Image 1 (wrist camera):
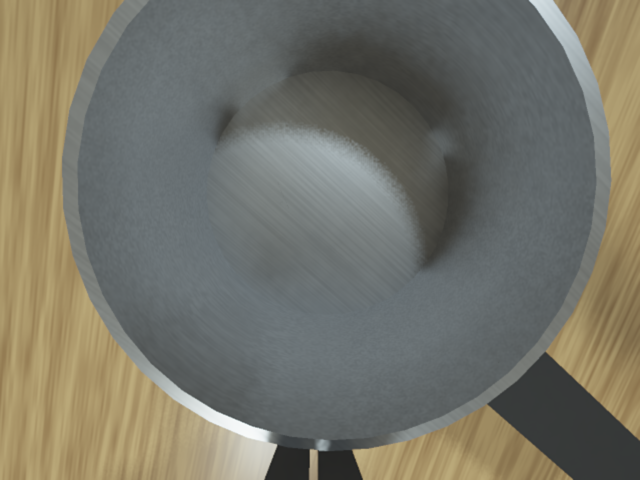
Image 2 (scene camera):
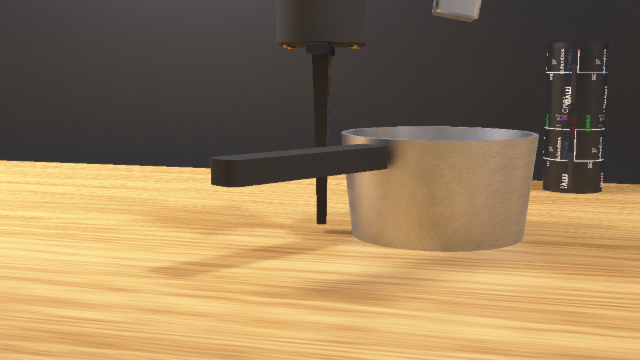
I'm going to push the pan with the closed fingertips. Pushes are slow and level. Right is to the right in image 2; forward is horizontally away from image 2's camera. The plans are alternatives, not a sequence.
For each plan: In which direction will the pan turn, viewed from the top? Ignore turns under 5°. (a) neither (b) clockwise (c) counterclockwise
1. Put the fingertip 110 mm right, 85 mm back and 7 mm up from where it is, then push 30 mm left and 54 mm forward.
a
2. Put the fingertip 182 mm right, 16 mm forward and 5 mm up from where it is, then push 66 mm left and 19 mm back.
a
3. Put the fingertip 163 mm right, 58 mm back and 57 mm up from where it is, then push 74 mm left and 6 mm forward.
b
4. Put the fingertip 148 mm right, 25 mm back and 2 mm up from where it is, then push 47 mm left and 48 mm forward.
c
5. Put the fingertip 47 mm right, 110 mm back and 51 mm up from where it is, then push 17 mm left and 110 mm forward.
b
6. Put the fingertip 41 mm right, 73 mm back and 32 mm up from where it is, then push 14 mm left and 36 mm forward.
b
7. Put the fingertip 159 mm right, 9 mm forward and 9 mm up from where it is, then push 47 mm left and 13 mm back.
a
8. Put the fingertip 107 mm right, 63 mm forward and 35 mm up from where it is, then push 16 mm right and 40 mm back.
b
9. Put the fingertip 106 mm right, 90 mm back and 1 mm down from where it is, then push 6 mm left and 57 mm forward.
c
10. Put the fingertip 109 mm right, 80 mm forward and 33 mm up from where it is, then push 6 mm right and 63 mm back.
b
